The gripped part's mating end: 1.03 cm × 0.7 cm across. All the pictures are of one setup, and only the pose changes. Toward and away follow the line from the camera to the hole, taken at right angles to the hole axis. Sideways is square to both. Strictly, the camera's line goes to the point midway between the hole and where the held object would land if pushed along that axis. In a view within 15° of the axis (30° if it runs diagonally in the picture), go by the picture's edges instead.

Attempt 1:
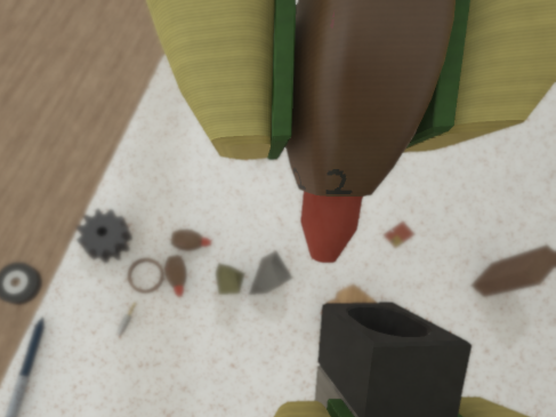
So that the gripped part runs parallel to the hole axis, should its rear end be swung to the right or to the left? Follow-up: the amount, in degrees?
3.4° left
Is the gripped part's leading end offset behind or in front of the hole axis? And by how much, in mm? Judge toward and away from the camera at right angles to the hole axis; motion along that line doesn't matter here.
1.6 mm behind
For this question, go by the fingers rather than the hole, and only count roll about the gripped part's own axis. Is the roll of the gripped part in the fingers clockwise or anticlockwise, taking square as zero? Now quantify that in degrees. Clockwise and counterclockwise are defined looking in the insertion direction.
8.5° anticlockwise
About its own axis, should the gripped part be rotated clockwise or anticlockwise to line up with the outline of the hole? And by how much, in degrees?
1.7° anticlockwise
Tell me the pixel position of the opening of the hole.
(385, 318)
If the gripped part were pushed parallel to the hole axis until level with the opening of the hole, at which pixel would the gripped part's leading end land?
(318, 306)

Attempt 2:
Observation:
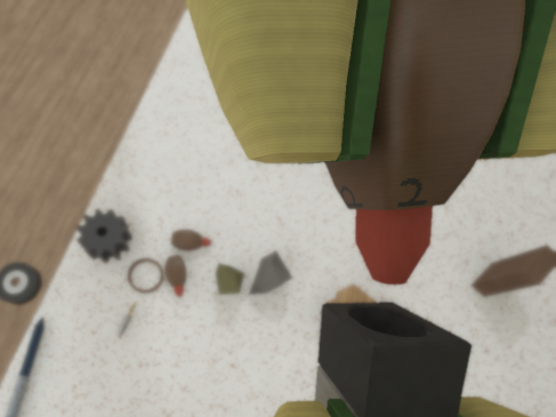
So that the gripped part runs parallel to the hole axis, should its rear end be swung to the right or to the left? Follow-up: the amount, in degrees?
4.7° right
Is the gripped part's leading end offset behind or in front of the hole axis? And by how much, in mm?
0.3 mm in front
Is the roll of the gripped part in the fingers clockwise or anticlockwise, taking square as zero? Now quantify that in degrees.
0.2° clockwise
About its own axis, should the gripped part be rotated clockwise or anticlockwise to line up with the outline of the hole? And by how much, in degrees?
1.7° clockwise
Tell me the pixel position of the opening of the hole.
(385, 318)
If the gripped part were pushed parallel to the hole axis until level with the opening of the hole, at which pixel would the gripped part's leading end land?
(383, 319)

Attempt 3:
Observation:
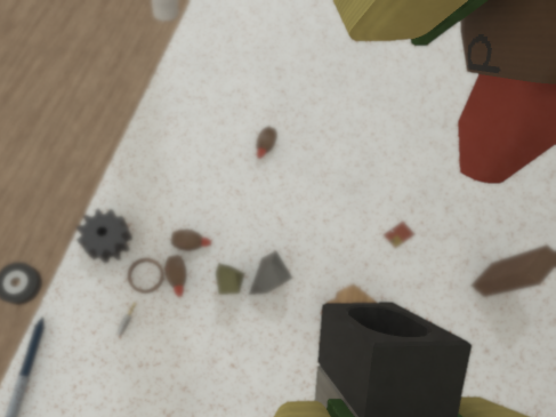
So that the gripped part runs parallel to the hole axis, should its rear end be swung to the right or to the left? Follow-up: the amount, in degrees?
13.5° left
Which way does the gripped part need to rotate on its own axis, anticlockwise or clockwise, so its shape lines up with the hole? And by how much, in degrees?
0.0°
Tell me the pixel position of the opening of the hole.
(385, 318)
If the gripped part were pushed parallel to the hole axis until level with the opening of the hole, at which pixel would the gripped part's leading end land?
(452, 328)

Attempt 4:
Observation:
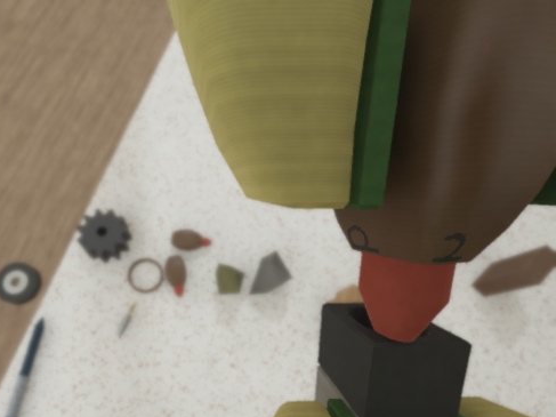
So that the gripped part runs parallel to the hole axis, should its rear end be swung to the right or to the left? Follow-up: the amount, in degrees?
0.0°
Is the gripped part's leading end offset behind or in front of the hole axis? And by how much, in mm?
6.5 mm in front
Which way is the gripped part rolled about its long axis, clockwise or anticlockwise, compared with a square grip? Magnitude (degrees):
14.2° anticlockwise
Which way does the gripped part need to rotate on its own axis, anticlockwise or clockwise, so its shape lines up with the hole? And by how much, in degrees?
14.2° clockwise
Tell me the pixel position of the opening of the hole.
(385, 318)
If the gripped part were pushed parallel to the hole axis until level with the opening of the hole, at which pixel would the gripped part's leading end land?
(393, 337)

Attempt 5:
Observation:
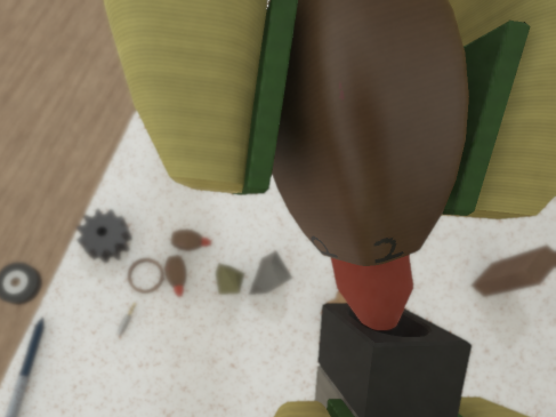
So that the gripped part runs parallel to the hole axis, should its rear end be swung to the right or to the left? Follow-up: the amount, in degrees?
13.4° right
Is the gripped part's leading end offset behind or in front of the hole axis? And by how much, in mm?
4.2 mm in front
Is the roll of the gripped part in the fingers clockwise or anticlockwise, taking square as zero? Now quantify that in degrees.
7.9° anticlockwise
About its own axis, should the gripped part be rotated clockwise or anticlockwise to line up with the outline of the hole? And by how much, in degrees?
7.8° clockwise
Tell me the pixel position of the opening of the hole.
(385, 318)
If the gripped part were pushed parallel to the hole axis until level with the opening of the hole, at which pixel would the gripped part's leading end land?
(377, 327)

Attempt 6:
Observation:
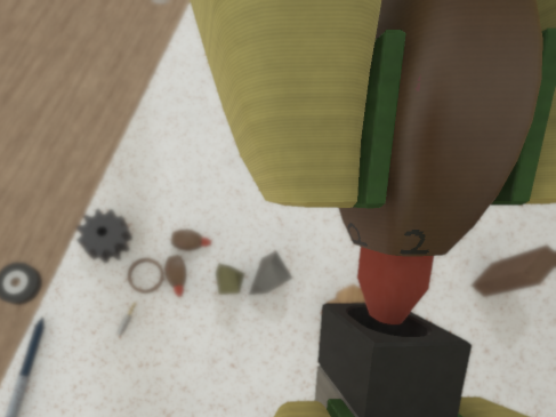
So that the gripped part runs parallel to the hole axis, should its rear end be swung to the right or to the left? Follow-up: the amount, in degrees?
0.0°
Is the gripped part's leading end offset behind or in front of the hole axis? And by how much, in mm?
0.0 mm
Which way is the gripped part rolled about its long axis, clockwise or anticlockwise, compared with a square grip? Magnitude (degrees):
0.0°
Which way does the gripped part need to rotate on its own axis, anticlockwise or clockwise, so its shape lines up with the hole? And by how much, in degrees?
0.0°
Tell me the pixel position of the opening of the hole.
(385, 318)
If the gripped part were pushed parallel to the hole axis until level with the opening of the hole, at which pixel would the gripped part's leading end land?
(385, 318)

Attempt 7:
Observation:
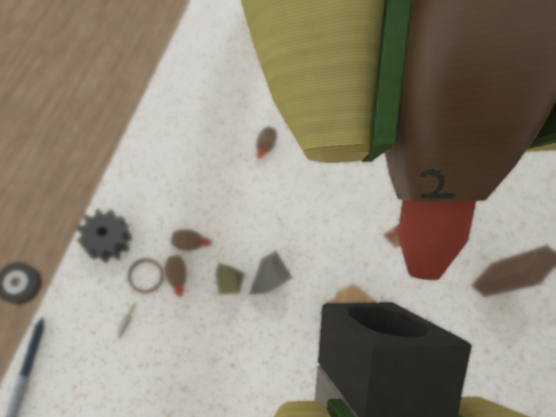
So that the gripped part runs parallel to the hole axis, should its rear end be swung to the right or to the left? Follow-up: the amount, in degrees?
0.6° left
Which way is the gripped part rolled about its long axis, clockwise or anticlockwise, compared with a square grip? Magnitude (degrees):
0.4° clockwise
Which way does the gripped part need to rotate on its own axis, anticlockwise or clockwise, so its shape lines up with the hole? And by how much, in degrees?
23.3° anticlockwise
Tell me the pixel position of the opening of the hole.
(385, 318)
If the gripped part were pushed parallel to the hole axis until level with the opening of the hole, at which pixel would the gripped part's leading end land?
(416, 320)
